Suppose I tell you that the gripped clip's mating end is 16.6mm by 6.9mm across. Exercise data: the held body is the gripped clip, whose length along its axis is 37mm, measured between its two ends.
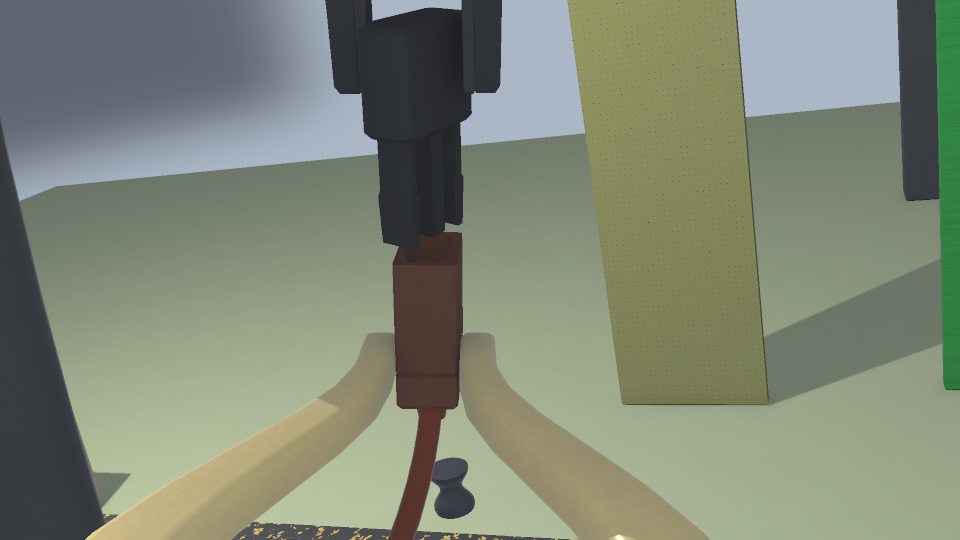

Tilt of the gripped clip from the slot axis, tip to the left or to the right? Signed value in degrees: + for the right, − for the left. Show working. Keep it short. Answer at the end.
Tip at (423, 232)
30 mm back along its center line: (417, 62)
If it were straight, that would be at (420, 59)
The difference has a component of 3.2 px to the left
At about 6.05 px/mm, that's 3.2 / 6.05 = 0.5 mm
Its tail end leans asin(0.5 / 30) = 1° that way, so its tip points to the right
So: 1
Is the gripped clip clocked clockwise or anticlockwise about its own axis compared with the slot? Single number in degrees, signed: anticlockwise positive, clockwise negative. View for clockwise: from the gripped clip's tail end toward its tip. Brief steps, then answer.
Across its tip, its midline runs from (408, 228) to (439, 236)
Matched to the slot, that would run from (404, 232) to (443, 232)
So it's rolled about 31° clockwise
So: -31
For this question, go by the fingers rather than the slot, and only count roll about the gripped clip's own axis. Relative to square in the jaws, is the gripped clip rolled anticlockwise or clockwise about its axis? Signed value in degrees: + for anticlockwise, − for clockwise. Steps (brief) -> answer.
Across its tip, its midline runs from (408, 228) to (439, 236)
Square in the fingers, that would run from (404, 232) to (443, 232)
So it's rolled about 31° clockwise
So: -31
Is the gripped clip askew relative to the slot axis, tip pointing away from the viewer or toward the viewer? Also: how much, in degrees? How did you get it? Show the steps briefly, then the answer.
If it were straight, the gripped clip would be seen about 74° from end-on
It's seen about 68° from end-on
Its tail end leans 74 - 68 = 6° toward the viewer, so its tip points away from the viewer
So: Away, 6°
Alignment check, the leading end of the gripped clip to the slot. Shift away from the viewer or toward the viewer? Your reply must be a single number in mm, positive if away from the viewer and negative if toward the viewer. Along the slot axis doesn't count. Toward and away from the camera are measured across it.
2.3
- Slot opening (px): (429, 247)
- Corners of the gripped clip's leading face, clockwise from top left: (382, 242), (432, 215), (463, 222), (414, 250)
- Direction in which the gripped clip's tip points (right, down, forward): [0.02, 0.92, 0.40]
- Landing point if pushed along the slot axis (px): (424, 251)
